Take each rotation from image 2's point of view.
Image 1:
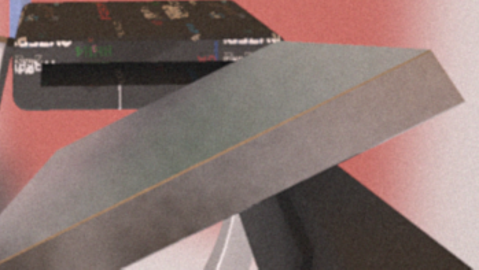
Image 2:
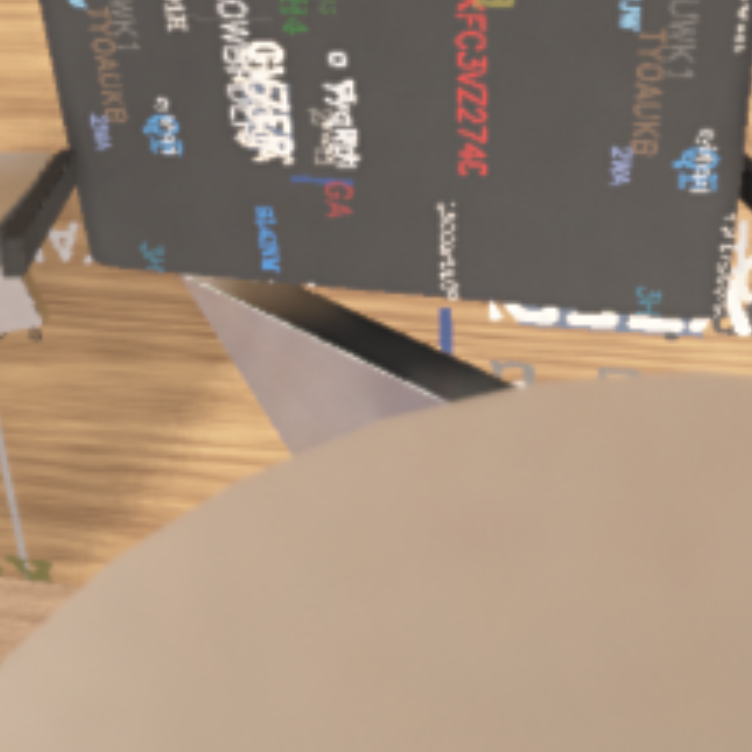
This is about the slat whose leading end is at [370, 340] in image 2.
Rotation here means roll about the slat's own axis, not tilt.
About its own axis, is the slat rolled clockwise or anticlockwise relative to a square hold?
clockwise
